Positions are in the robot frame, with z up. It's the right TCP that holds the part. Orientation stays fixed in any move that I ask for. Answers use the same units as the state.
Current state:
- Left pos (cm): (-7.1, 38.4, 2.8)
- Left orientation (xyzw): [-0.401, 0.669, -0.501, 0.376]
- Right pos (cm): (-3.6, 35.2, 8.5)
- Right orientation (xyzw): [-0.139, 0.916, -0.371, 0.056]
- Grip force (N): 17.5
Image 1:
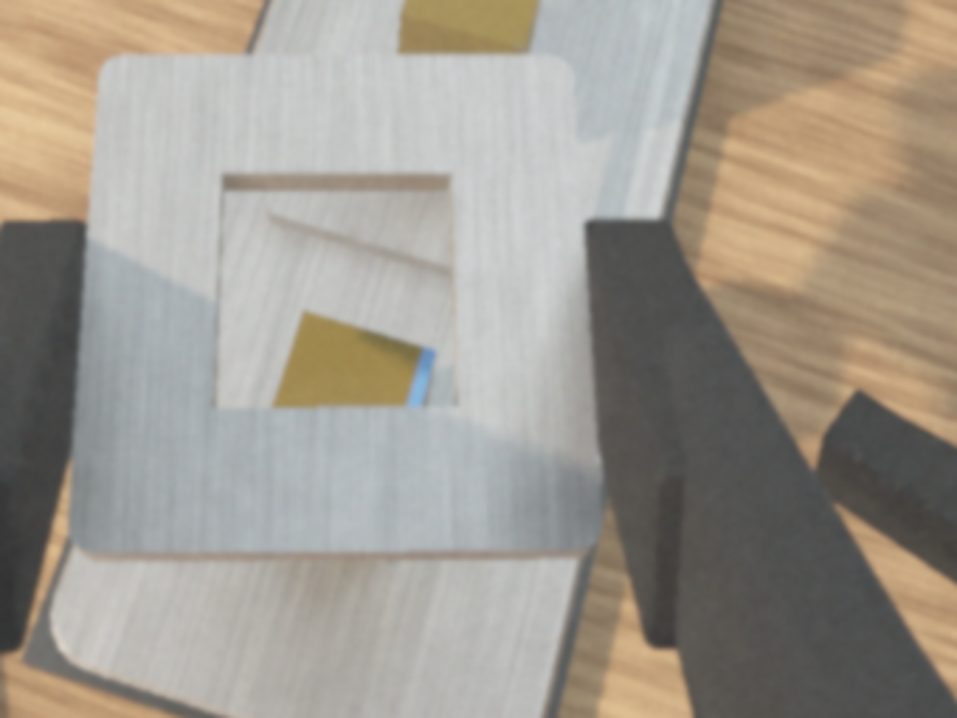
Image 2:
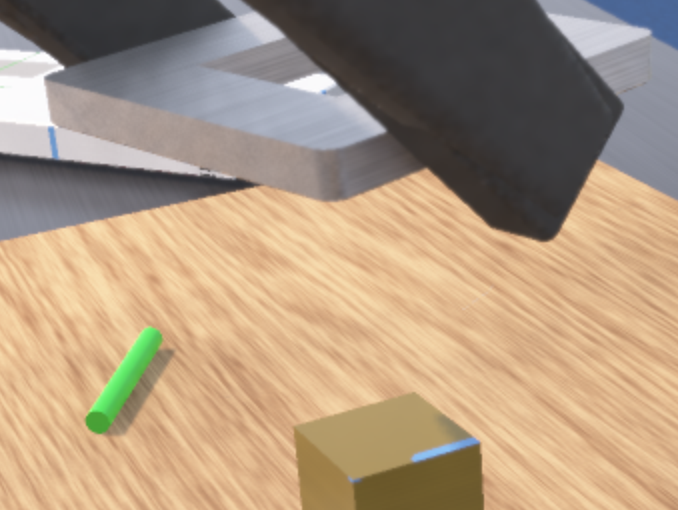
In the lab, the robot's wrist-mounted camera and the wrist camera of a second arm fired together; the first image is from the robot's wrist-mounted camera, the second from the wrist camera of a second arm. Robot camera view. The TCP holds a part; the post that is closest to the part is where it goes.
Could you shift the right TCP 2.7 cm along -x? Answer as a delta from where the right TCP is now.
(-2.7, 0.0, 0.0)
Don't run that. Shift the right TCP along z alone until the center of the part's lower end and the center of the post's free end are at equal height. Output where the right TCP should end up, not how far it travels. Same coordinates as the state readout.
(-3.6, 35.2, 4.8)
